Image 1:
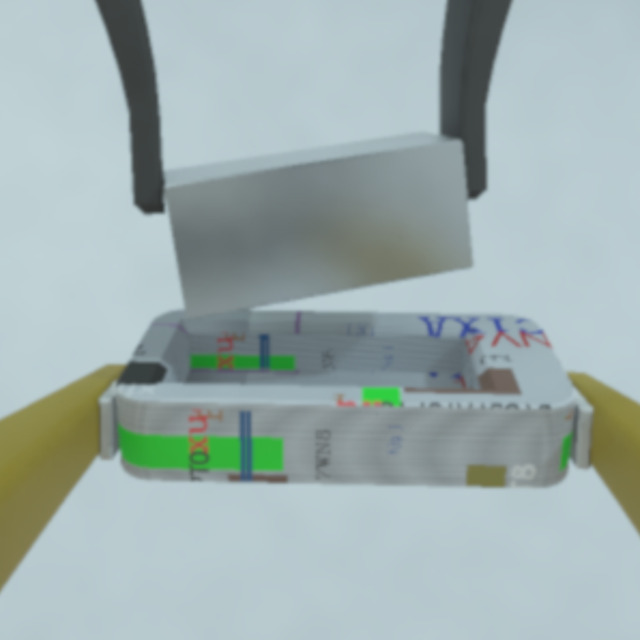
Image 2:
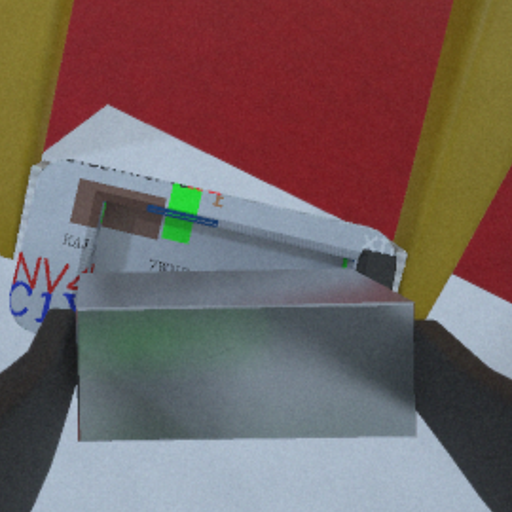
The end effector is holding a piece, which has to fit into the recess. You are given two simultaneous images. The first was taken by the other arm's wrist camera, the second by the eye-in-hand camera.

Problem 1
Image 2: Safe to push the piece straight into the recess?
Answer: Not yet. Swing the piece's rear end 6.7° to the left and 5.8° toward the top of the picture, pivoting on its leading end. Twist it 13.7° clockwise, as seen from its rear end. Shift the piece 5.9 mm toward the top of the picture. Then guide it straight in.
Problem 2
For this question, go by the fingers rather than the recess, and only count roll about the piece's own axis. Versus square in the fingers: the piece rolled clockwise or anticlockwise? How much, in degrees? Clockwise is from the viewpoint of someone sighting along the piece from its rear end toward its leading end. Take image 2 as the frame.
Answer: Anticlockwise, 0.6°
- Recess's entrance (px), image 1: (324,351)
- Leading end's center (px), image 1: (323,279)
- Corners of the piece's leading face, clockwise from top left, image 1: (182,289), (436,244), (473,268), (186,320)
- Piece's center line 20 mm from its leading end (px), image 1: (309,178)
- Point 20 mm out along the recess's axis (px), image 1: (325,252)
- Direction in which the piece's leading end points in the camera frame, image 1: [0.12, 0.97, 0.21]
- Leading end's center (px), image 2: (215,323)
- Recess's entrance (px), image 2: (214,284)
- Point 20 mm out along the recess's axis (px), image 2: (223,300)
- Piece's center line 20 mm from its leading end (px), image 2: (239,362)
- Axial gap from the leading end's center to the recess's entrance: 12.5 mm
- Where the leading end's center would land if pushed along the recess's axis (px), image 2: (211,311)
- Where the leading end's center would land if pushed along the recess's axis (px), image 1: (322,338)
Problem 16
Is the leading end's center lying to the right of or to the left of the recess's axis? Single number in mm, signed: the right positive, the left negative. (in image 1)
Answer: -0.3
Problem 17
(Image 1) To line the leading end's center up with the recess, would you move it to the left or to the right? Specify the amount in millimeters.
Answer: Right, 0.3 mm
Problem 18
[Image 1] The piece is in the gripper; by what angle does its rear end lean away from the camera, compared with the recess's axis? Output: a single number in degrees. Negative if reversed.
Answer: +4.4
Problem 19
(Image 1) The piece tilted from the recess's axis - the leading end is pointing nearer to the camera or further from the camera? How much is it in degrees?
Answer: Nearer, 4.4°
